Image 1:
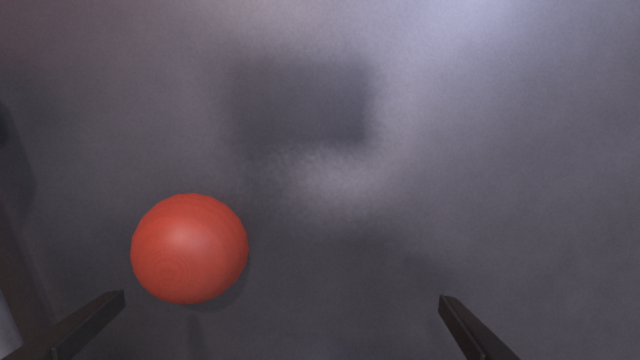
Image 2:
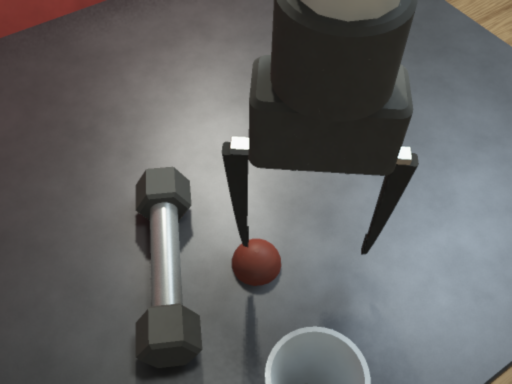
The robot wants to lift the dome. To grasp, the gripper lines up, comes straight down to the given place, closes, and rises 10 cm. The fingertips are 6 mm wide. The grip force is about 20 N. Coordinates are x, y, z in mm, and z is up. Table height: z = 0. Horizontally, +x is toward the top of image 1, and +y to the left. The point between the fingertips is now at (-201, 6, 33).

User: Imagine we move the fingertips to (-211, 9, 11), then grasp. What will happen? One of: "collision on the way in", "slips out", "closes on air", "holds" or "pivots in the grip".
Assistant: collision on the way in

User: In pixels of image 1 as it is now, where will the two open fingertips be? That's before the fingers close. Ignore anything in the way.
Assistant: (158, 285) and (405, 290)
